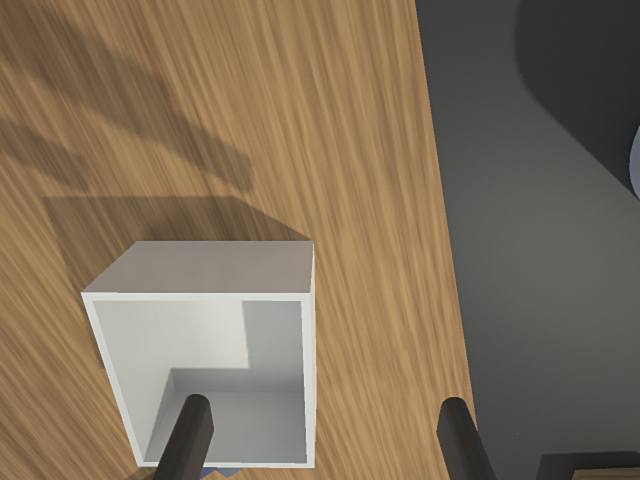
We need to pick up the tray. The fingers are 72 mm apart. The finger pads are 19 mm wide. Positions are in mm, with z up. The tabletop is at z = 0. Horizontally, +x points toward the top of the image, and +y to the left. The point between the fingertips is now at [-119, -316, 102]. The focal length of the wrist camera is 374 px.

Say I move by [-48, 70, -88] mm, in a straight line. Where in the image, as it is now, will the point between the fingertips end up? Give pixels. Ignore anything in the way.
[207, 344]

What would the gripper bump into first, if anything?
The tray
